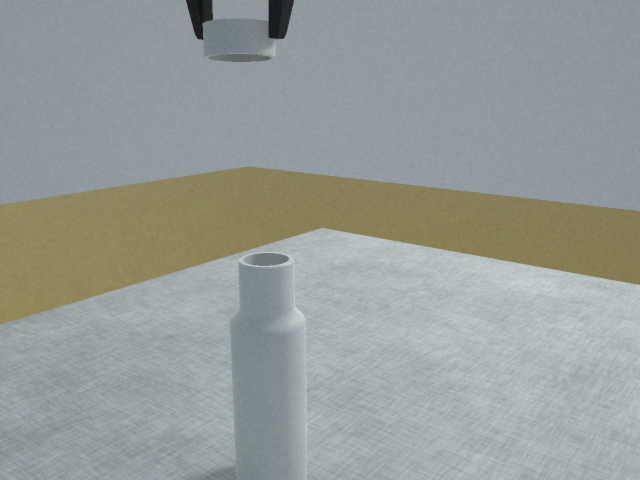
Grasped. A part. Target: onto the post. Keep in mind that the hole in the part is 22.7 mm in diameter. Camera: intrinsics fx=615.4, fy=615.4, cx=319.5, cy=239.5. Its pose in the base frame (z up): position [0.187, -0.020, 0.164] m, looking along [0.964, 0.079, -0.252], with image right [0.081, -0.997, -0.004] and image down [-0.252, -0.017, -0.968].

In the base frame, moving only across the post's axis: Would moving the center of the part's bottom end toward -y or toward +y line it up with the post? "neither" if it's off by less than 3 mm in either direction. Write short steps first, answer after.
Move to the right ≈ 7.4 mm, along [0.19, -0.98, 0.00]
Move further from the camera ≈ -3.0 mm, along [0.98, 0.19, 0.00]
y: 7.4 × -0.98 + -3.0 × 0.19 = -7.8 mm
Answer: -y

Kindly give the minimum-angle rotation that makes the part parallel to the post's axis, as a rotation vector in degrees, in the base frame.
[1, -5, 0]

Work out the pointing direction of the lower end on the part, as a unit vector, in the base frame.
[-0.09, -0.01, -1.00]

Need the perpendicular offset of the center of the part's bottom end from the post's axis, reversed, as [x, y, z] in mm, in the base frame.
[-1.5, -7.8, 0.0]

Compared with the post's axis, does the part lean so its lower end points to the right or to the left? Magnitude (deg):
0 degrees

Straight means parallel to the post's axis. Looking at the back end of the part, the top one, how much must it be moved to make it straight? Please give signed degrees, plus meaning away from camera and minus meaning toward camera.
-5°

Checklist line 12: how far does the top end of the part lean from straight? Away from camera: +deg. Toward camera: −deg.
5°

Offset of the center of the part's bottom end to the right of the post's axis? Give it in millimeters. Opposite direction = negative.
-7.4

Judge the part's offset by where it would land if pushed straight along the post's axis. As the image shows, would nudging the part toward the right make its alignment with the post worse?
No
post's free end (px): (266, 259)
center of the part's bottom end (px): (240, 58)
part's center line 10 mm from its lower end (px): (239, 29)
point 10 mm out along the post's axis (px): (265, 234)
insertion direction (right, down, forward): [0.00, 0.97, 0.25]
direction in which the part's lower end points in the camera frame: [0.01, 0.99, 0.17]
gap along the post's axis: 74.8 mm
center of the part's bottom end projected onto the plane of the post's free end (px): (247, 257)
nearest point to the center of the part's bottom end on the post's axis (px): (260, 57)
